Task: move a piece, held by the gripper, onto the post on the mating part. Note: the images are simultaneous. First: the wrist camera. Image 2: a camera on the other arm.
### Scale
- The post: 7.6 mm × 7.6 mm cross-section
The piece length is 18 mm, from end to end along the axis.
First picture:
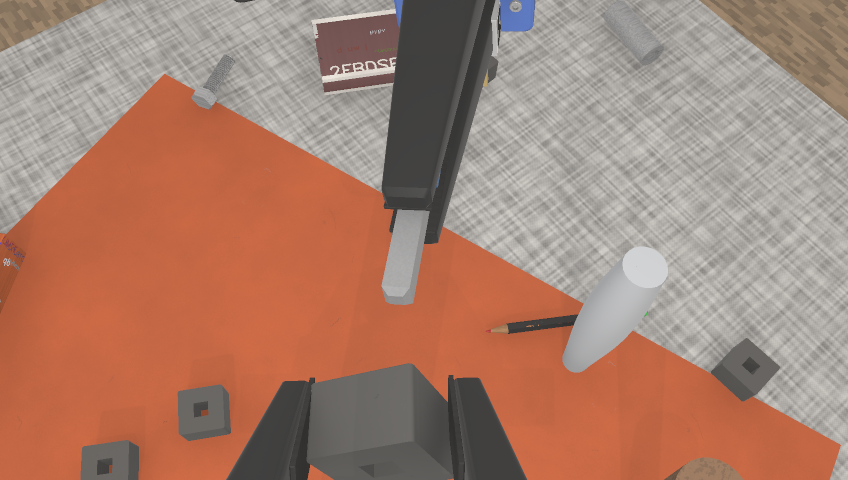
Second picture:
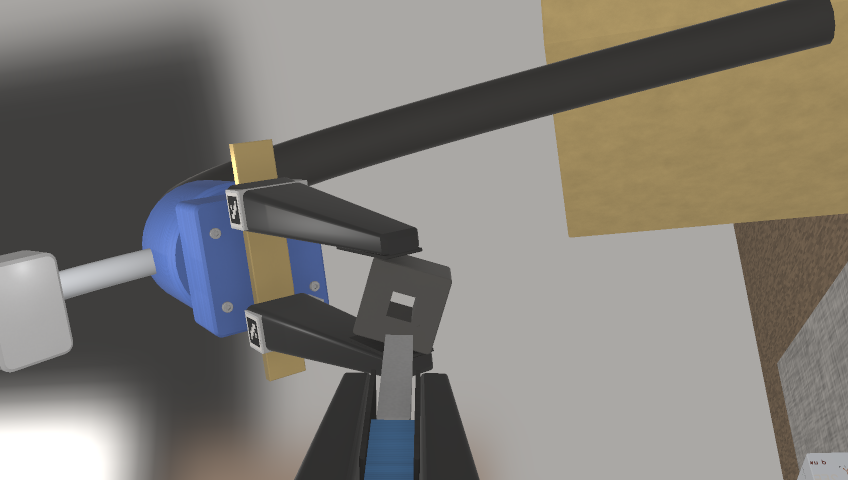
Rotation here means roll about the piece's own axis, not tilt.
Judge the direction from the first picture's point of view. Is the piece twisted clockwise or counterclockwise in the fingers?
counterclockwise
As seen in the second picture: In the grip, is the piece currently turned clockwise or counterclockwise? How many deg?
clockwise, 22.5°
